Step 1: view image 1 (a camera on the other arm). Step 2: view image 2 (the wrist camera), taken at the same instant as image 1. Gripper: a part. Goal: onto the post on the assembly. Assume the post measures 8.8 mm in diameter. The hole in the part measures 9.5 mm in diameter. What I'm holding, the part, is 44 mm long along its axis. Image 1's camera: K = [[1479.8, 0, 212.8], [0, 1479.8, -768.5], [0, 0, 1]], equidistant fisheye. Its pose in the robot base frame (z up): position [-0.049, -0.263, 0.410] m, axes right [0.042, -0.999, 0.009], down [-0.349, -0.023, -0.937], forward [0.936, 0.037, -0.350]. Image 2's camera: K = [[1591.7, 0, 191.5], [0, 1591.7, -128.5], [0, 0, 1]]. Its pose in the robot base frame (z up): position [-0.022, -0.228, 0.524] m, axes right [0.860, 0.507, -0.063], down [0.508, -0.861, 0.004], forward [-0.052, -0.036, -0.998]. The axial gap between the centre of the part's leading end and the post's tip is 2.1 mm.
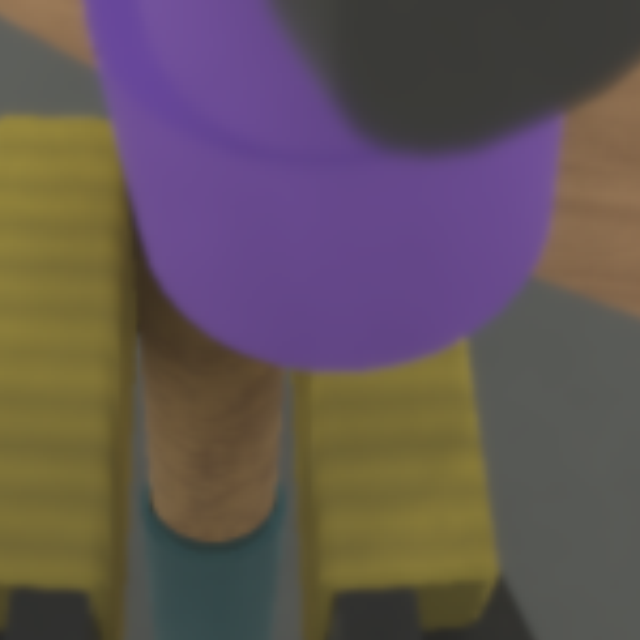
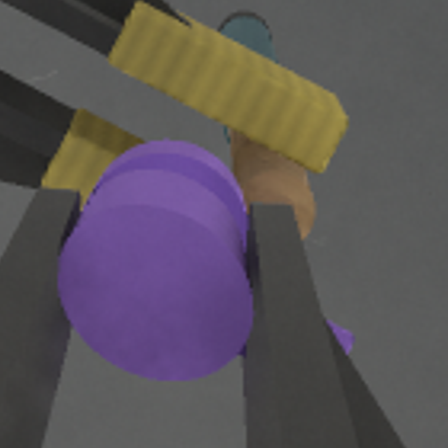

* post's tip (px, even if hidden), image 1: (213, 57)
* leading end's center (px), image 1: (346, 201)
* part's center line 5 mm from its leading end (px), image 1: (341, 137)
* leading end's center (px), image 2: (167, 219)
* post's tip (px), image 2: (276, 215)
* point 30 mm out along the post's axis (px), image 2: (290, 295)
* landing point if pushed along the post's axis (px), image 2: (167, 214)
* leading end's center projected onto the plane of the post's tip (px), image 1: (343, 228)
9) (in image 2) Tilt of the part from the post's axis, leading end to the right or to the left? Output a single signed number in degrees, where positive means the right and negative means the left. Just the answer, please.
-0.2
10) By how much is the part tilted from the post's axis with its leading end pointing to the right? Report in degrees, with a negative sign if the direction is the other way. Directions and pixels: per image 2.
-0.2
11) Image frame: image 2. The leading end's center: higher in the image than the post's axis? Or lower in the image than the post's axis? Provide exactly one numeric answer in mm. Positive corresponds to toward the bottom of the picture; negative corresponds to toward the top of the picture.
-0.1
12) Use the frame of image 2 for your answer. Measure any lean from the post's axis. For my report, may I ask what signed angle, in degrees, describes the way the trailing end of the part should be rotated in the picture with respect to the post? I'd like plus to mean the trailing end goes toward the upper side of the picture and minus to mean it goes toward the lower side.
-6.2°
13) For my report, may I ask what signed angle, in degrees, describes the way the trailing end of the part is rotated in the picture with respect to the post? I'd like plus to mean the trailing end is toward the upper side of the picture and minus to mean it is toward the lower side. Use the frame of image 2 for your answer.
+6.2°
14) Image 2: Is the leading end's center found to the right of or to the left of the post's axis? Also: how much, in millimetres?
11.7 mm left
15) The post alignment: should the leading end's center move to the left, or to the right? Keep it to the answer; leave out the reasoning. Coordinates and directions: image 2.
right
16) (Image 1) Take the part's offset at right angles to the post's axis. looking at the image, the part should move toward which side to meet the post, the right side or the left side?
the left side
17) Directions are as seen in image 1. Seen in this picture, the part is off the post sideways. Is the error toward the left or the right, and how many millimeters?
Toward the right, 6.1 mm
